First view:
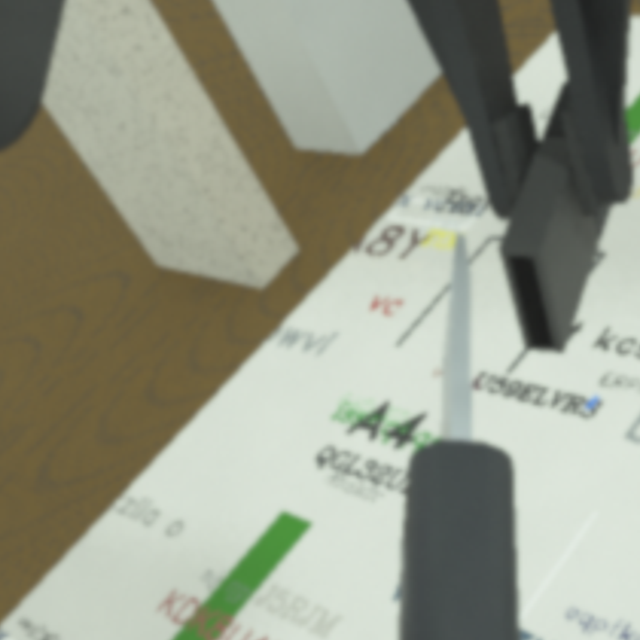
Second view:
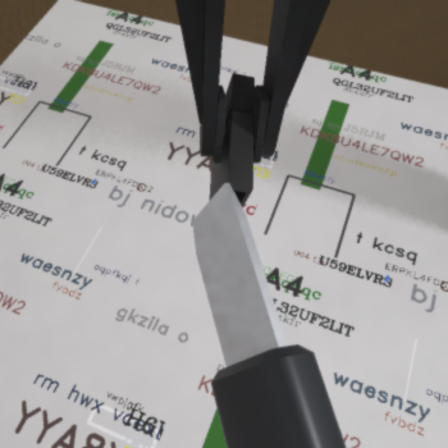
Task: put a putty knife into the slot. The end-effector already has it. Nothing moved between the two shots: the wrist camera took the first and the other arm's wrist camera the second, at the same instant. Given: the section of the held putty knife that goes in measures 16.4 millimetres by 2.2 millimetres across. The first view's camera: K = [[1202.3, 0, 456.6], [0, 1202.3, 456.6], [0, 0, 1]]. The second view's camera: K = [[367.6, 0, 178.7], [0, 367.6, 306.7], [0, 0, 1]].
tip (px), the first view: (455, 276)
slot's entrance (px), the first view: (532, 303)
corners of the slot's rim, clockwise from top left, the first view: (507, 255), (533, 257), (554, 348), (531, 346)
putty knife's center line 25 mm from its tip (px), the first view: (455, 425)
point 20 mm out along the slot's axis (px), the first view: (491, 419)
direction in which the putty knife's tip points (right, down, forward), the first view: [0.00, -0.78, 0.62]
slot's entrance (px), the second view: (228, 212)
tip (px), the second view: (209, 203)
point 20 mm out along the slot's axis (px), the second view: (225, 286)
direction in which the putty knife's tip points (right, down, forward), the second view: [-0.23, -0.93, 0.28]
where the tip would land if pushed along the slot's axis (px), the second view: (210, 182)
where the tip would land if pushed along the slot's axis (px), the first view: (467, 246)

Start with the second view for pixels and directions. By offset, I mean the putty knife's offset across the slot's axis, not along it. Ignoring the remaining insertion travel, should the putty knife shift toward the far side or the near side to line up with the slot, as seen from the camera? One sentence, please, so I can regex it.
It should shift toward the far side.

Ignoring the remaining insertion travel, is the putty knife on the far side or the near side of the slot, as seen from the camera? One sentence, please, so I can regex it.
It is on the near side.

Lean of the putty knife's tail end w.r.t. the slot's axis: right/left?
right

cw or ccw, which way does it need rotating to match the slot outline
ccw

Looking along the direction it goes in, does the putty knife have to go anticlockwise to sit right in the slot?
Yes

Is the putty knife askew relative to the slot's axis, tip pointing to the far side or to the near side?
near side
